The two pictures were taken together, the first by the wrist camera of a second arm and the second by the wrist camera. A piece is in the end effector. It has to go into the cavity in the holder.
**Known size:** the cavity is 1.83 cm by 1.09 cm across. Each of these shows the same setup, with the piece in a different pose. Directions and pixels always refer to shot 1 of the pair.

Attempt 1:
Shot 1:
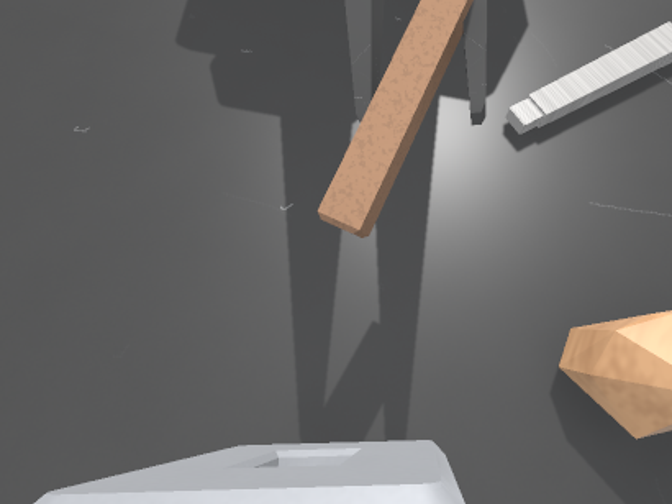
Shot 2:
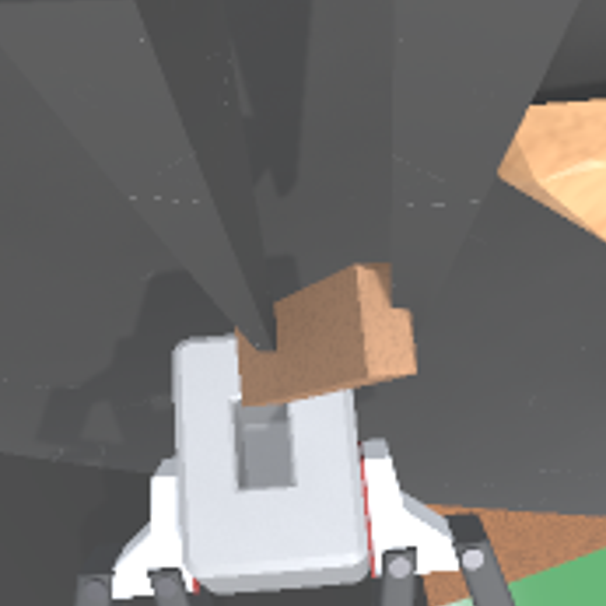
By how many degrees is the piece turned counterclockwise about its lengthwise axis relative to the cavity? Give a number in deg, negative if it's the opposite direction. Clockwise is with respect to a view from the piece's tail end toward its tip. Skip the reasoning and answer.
+4

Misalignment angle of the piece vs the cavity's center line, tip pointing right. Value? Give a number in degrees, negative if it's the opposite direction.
-22

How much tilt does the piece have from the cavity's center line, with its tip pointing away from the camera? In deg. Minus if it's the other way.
+20

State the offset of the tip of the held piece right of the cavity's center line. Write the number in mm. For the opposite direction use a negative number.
+3.6

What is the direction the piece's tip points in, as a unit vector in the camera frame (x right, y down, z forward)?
[-0.41, 0.89, -0.19]

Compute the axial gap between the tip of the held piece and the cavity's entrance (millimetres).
31.6

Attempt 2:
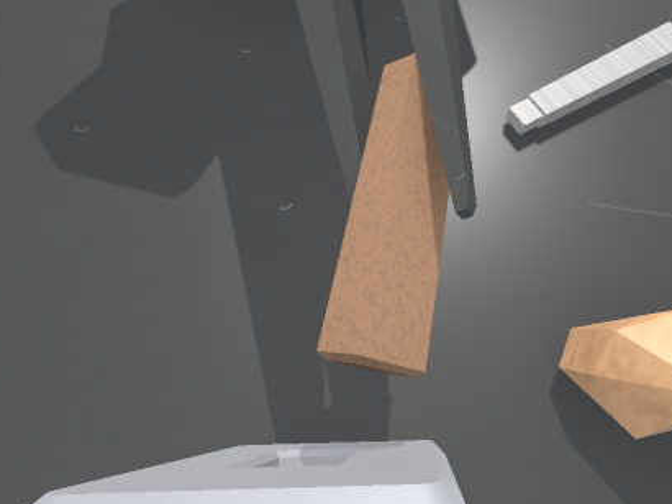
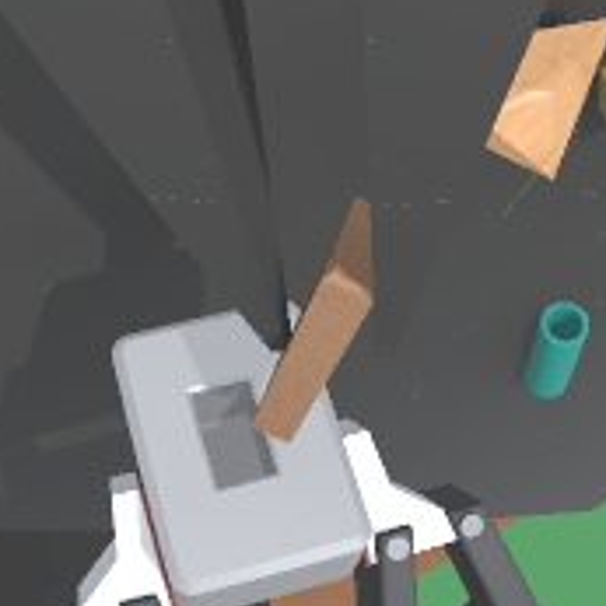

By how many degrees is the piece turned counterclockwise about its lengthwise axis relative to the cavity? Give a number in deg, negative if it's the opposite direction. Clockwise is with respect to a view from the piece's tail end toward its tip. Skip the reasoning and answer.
-37

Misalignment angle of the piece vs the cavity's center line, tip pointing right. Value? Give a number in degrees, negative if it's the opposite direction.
-10

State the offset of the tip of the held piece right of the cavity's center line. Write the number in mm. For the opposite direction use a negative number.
+8.4

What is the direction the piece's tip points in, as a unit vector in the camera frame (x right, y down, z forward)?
[-0.15, 0.88, -0.46]

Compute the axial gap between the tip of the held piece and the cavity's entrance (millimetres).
9.9

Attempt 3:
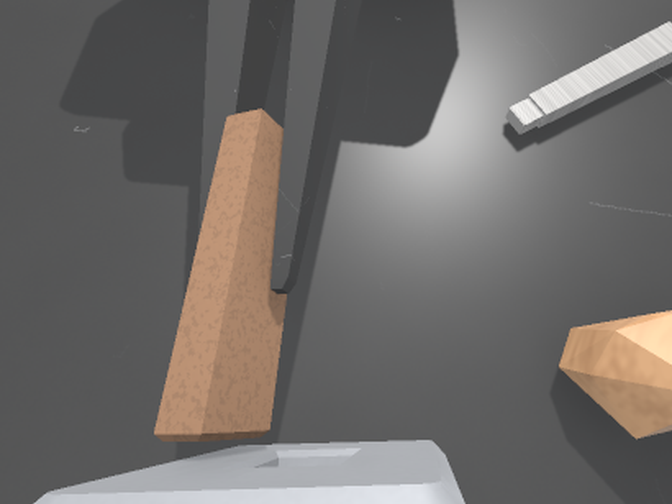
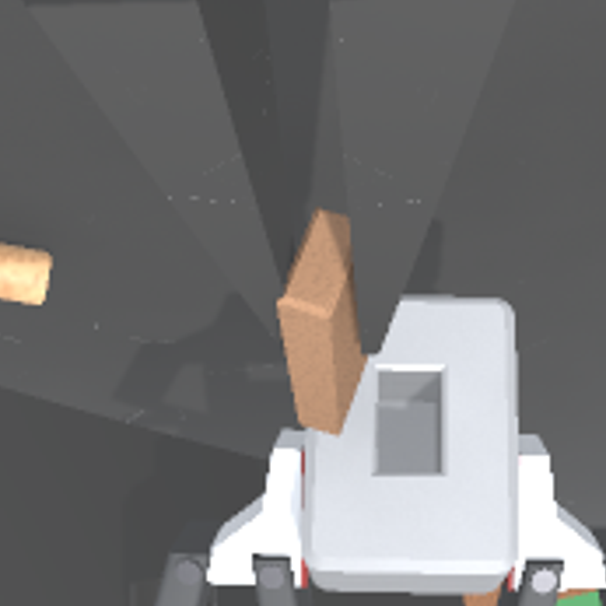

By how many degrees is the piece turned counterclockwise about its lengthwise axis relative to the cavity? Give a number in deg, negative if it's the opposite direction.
-17

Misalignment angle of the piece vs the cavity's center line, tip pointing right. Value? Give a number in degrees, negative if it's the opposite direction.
-1

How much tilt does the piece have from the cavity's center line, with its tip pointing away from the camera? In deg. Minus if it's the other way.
-1

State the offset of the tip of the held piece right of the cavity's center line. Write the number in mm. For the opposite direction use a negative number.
-11.1

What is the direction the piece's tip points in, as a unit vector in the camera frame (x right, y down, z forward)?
[0.01, 0.88, -0.47]

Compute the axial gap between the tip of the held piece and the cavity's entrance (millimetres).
1.9
